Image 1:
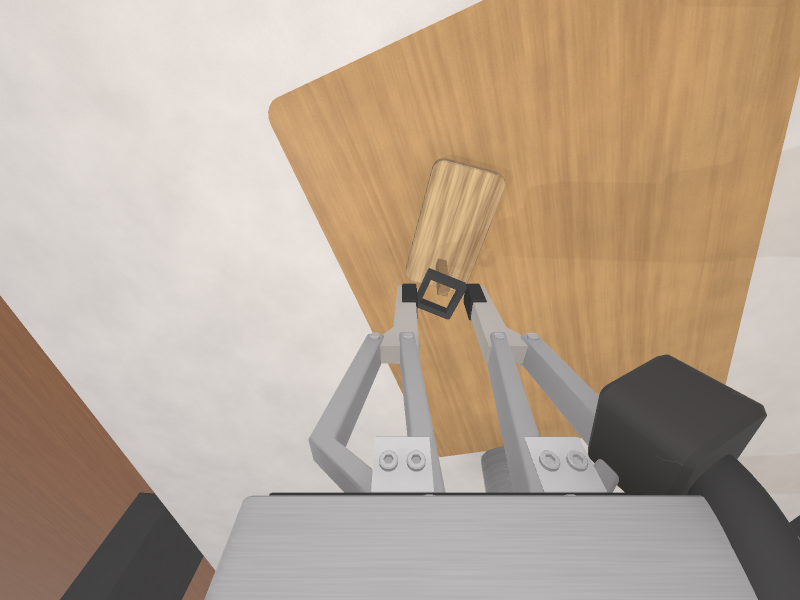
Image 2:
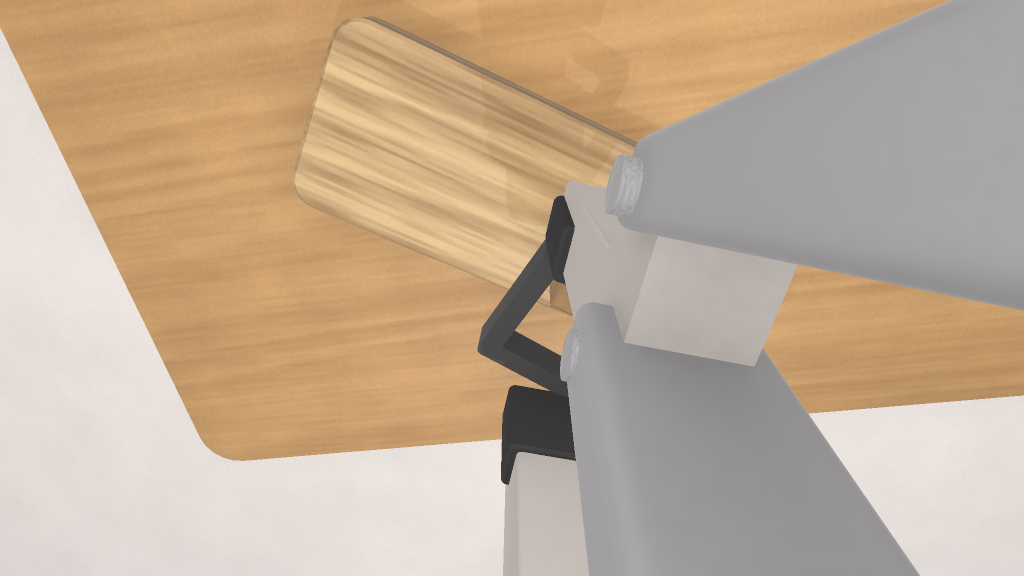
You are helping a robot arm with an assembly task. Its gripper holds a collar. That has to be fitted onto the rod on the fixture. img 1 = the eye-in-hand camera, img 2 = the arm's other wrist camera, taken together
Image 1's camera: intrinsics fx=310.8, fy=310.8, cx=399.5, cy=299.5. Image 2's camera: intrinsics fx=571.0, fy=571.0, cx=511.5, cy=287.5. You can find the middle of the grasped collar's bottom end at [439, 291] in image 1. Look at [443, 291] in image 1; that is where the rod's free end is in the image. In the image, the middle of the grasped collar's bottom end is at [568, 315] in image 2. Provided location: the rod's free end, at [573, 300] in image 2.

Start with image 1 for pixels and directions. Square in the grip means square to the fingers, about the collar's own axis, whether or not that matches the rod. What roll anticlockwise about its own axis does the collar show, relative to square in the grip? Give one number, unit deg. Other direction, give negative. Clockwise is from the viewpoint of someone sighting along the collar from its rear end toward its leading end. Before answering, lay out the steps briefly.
Across its leading end, its midline runs from [420, 284] to [457, 299]
Square in the fingers, that would run from [419, 290] to [459, 293]
So it's rolled about 20° clockwise
=> -20

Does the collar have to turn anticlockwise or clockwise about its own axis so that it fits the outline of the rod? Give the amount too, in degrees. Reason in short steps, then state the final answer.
Across its leading end, its midline runs from [420, 284] to [457, 299]
Matched to the rod, that would run from [420, 286] to [458, 297]
So it's rolled about 7° clockwise
=> anticlockwise, 7°

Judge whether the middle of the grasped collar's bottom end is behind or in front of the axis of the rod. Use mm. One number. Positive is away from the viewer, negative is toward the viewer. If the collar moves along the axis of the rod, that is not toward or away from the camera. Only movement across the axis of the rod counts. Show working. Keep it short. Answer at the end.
Image 1: leading end at [439, 291], rod at [443, 291]
Image 2: leading end at [568, 315], rod at [573, 300]
Let g be the gap along the axis, d the offset away from image 1's camera, and s the offset to the right in image 1
s ≈ -2.6 mm
In image 1 it looks -0.1 mm out along the axis: 0.5 g + 0.86 d + 0.01 s = -0.1
In image 2 it looks -1.4 mm across the axis (right is positive): 0.98 d + 0.22 s = -1.4
Solving: g = 1.3 mm, d = -0.8 mm
=> -0.8

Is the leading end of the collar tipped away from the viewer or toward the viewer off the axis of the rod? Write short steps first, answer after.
Leading end at [439, 291]
10 mm back along its center line: [438, 299]
If it were straight, that would be at [439, 300]
The difference has a component of 0.6 px toward the viewer
At about 1.46 px/mm, that's 0.6 / 1.46 = 0.4 mm
Its rear end leans asin(0.4 / 10) = 2° that way, so its leading end points away from the viewer
=> away

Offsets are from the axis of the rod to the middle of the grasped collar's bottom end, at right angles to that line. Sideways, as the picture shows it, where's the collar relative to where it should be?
Too far left

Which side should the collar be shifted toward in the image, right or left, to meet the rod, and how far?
Right, 2.6 mm

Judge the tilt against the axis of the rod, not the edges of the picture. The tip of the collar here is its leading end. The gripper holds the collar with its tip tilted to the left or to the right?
The tip is tilted to the right.

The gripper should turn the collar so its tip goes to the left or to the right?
So the tip goes to the left.
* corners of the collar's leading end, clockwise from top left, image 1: [428, 267], [466, 282], [449, 314], [413, 300]
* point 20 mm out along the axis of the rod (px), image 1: [445, 309]
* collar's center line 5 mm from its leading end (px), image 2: [568, 330]
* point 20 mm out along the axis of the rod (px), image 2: [581, 360]
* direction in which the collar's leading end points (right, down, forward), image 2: [0.08, -0.51, 0.86]
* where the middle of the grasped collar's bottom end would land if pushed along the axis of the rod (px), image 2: [567, 312]
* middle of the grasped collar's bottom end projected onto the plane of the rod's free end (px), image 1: [439, 290]
